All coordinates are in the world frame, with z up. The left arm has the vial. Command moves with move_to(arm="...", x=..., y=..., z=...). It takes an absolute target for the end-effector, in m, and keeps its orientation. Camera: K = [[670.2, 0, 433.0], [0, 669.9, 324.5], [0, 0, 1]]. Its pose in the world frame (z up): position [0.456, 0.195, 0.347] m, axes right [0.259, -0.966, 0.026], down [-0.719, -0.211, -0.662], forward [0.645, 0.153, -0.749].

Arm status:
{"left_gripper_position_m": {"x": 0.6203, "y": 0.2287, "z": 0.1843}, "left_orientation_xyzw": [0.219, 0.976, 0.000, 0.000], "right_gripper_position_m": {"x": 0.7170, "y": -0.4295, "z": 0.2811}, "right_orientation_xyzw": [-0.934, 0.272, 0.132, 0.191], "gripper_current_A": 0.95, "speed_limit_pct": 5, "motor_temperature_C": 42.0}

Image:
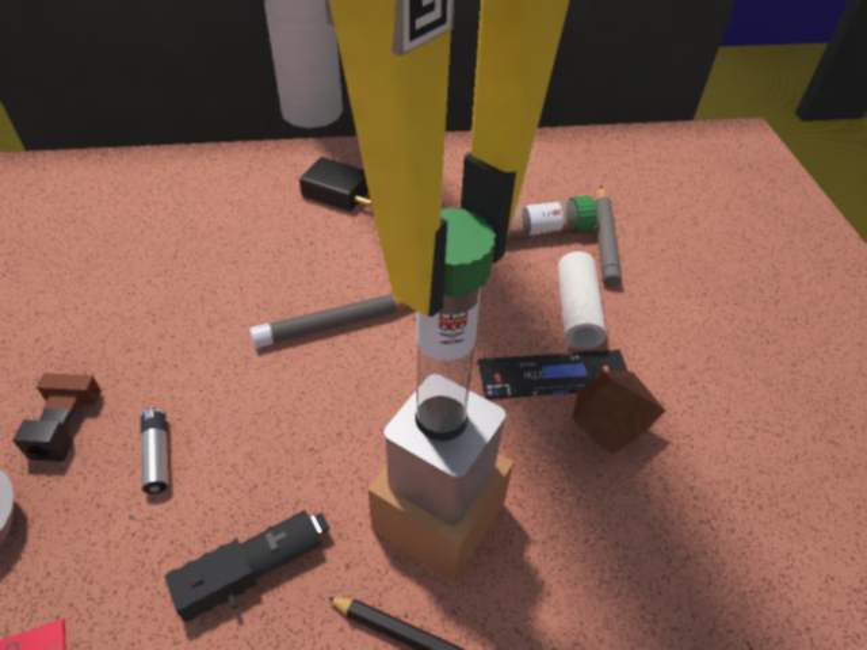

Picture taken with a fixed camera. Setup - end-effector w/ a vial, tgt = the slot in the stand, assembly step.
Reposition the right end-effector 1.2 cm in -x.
move_to(arm="right", x=0.7050, y=-0.4295, z=0.2811)

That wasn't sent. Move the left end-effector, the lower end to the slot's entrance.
move_to(arm="left", x=0.6206, y=0.2286, z=0.1792)
